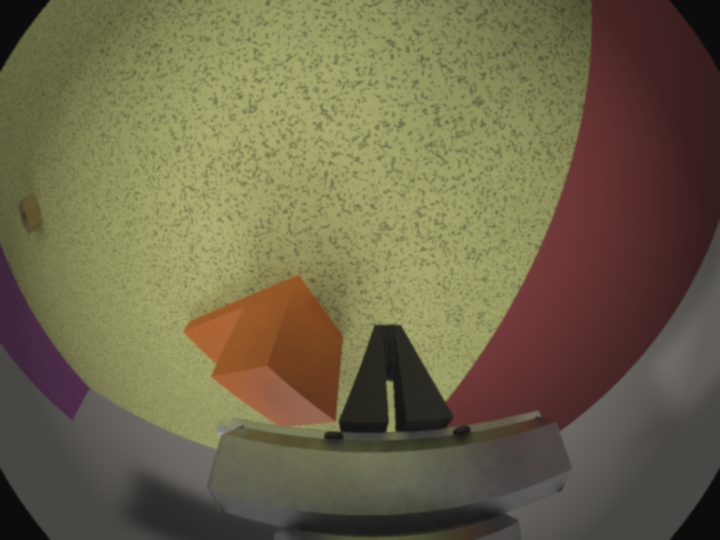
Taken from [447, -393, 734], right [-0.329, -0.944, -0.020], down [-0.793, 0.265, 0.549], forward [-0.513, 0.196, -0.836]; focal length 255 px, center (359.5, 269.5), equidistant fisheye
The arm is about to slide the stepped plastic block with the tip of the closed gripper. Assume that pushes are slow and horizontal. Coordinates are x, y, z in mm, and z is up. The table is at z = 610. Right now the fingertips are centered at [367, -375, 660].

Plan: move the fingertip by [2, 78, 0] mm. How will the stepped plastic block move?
It slides, and turns counterclockwise by about 25° (seen from above).
